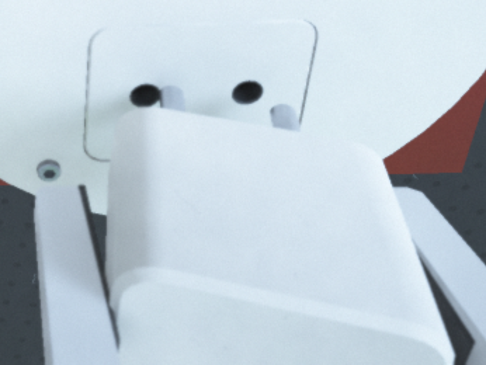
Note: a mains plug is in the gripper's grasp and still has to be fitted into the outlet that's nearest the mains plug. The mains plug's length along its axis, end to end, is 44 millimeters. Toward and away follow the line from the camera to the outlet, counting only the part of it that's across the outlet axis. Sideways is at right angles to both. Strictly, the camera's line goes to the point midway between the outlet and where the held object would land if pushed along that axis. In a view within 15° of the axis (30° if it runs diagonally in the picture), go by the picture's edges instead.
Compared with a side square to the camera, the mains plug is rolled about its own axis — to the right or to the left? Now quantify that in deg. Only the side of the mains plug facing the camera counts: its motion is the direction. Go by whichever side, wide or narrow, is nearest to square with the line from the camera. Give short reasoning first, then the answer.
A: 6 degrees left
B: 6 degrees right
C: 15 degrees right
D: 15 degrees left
Across its leading end, its midline runs from [159, 90] to [295, 113]
Square to the camera, that would run from [159, 103] to [296, 100]
So it's rolled about 15° to the right
Final answer: C

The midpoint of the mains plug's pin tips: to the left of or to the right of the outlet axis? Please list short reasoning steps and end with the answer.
Leading end at [226, 101], outlet at [196, 94]
Gap along the axis ≈ 3.8 mm
Pushed straight in, it lands at [218, 86]
Its miss has a component of 23.5 px to the right
Scale that way ≈ 5.47 px/mm
Offset = 23.5 / 5.47 = 4.3 mm
Final answer: right

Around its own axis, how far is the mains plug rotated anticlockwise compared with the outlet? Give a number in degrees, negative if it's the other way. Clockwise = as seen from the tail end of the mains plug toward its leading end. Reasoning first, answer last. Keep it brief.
Across its leading end, its midline runs from [159, 90] to [295, 113]
Matched to the outlet, that would run from [159, 92] to [295, 111]
So it's rolled about 2° clockwise
Final answer: -2

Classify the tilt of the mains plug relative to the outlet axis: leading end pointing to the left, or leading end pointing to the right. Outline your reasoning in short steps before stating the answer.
Leading end at [226, 101]
30 mm back along its center line: [250, 256]
If it were straight, that would be at [302, 255]
The difference has a component of 47.8 px to the left
At about 7.07 px/mm, that's 47.8 / 7.07 = 6.8 mm
Its tail end leans asin(6.8 / 30) = 13° that way, so its leading end points to the right
Final answer: right
